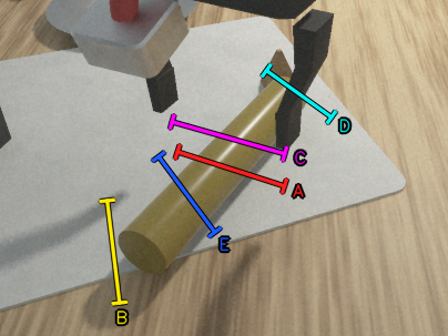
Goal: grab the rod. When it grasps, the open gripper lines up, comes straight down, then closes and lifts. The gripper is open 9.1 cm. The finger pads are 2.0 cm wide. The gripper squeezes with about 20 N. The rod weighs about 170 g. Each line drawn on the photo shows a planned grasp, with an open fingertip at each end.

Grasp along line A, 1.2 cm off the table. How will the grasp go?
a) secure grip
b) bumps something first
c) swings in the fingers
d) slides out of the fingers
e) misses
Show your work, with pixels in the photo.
Open fingertips: [177, 151] and [284, 186]
Way in: clear.
The fingers overlap it by 2.4 cm from their tips.
Width at the pads: 3.5 cm
Once gripped, the pads press on it head-on.
Weight: about 170 g
Center of mass: [226, 161], 0.0 cm horizontally from the middle of where it's gripped
The pads can hold that.
Answer: a
